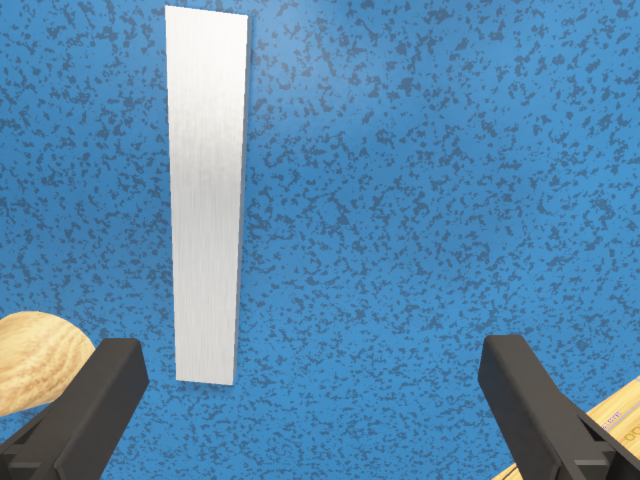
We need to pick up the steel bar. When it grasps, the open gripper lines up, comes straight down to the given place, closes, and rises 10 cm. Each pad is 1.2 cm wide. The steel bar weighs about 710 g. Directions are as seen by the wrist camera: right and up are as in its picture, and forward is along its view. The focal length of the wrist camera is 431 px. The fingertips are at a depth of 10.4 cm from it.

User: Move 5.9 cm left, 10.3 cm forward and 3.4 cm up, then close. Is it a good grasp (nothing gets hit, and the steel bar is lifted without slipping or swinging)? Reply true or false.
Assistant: false

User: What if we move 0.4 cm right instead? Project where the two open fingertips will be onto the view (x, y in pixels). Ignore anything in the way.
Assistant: (161, 361) and (495, 358)

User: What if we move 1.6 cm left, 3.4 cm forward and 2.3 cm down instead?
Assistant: (139, 401) and (391, 400)
